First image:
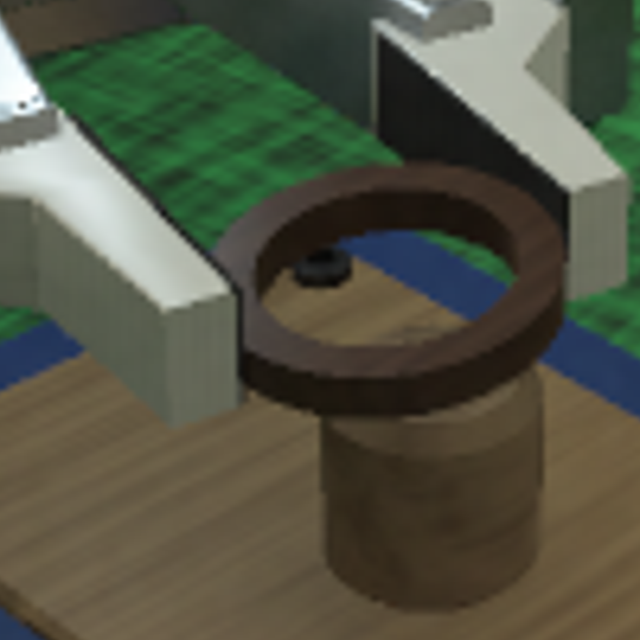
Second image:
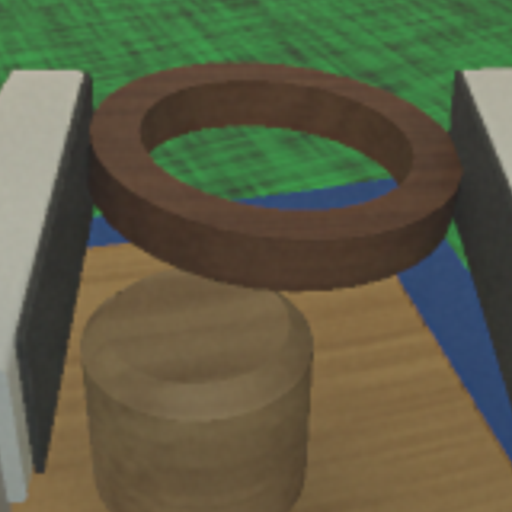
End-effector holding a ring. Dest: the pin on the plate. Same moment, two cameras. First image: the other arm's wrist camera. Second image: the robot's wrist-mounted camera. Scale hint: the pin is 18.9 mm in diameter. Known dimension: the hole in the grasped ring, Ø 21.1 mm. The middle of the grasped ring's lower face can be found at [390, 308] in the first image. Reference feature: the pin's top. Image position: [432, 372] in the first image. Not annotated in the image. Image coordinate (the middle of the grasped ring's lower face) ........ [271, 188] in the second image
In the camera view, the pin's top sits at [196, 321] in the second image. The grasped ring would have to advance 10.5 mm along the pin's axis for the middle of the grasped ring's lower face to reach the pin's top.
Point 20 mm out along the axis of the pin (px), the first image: [431, 167]
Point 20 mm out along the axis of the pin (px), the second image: [192, 104]
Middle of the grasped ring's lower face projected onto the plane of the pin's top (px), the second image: [268, 292]
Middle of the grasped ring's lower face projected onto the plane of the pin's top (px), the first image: [391, 415]

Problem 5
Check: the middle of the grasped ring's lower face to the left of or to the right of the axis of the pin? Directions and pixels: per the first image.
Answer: Left

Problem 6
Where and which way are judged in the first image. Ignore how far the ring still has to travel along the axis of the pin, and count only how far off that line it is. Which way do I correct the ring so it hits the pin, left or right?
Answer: right

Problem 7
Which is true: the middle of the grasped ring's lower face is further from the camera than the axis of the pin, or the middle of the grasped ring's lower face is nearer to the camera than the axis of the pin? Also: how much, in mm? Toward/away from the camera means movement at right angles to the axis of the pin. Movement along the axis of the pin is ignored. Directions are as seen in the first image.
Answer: Nearer, 6 mm

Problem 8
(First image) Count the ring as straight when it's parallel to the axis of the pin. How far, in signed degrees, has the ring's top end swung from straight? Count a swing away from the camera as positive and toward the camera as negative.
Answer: -5°

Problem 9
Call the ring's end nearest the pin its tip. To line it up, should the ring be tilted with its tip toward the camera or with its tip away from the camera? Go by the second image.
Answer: Tilt it 3° with its tip away from the camera.

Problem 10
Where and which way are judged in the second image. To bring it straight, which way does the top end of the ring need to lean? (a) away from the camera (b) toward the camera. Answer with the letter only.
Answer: b
